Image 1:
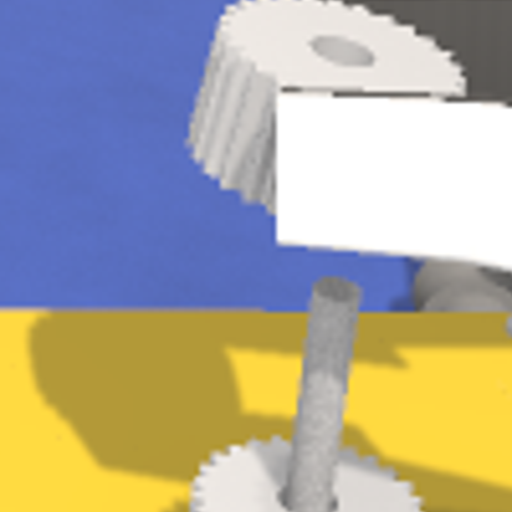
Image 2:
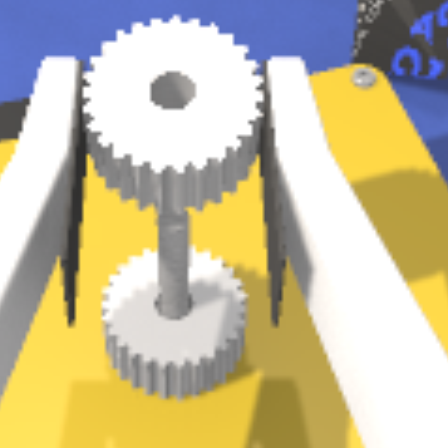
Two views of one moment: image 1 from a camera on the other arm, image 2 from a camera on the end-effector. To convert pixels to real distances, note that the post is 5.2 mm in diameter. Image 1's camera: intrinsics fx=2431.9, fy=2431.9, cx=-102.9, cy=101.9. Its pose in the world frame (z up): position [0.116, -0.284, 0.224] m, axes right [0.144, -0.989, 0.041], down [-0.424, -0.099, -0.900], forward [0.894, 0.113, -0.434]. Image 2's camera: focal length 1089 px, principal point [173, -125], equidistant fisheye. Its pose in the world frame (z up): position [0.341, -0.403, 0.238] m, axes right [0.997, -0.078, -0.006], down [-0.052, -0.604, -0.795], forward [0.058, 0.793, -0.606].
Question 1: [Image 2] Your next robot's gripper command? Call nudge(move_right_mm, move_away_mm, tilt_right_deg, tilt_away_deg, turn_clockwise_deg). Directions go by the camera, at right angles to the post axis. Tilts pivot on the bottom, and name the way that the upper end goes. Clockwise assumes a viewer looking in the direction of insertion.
nudge(-0.2, -4.8, 1, 9, 0)
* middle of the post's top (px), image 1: [337, 288]
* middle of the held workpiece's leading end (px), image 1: [307, 165]
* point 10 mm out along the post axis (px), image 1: [348, 206]
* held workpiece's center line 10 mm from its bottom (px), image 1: [333, 82]
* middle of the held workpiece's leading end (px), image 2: [173, 139]
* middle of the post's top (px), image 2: [173, 217]
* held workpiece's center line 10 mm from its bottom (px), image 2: [172, 104]
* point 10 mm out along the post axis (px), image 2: [172, 180]
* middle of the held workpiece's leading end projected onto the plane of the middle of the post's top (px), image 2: [174, 193]
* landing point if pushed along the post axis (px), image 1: [292, 281]

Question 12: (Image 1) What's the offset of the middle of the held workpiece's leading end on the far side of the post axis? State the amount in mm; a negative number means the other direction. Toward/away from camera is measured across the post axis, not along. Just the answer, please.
0.2

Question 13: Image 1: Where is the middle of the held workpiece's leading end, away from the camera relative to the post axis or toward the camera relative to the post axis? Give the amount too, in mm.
away, 0.2 mm

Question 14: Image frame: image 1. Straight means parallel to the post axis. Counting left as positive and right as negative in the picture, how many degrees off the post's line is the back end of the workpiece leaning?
-8.7°

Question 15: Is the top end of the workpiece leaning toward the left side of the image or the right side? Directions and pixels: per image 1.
Right side
